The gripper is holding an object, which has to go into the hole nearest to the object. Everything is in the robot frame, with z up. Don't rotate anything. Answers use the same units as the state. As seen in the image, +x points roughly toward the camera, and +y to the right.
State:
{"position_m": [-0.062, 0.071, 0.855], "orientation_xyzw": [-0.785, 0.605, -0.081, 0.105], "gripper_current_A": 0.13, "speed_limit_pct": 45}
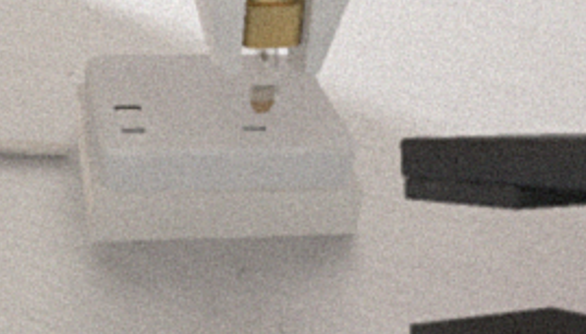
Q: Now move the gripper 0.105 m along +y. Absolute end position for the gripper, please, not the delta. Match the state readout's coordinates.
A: [-0.062, 0.176, 0.855]
